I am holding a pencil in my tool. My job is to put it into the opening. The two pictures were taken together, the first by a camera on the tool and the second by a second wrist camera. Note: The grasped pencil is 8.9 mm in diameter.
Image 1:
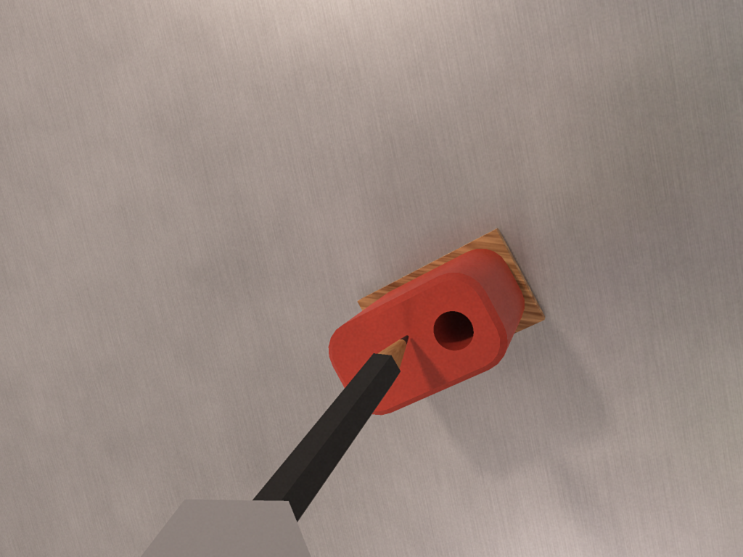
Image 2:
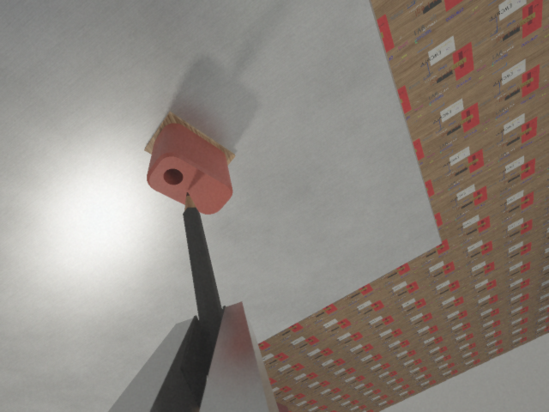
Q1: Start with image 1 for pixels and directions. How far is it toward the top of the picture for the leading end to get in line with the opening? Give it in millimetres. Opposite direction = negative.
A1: 2.2
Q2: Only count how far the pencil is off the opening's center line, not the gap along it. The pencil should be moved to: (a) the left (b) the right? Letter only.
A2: b
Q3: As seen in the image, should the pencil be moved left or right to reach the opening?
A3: Right
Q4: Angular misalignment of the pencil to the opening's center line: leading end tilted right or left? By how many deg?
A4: 1.0° right
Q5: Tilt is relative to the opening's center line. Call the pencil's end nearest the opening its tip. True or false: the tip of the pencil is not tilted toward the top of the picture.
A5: False
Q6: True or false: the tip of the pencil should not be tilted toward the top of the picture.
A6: True
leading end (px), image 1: [407, 336]
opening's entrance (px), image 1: [453, 330]
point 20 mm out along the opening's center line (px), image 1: [436, 352]
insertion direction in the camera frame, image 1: [0.31, -0.18, 0.93]
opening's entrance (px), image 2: [173, 176]
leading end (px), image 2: [187, 192]
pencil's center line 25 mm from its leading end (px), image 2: [192, 217]
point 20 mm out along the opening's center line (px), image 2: [171, 196]
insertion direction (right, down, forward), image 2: [-0.22, -0.59, 0.78]
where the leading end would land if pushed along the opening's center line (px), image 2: [187, 191]
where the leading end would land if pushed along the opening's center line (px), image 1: [408, 335]
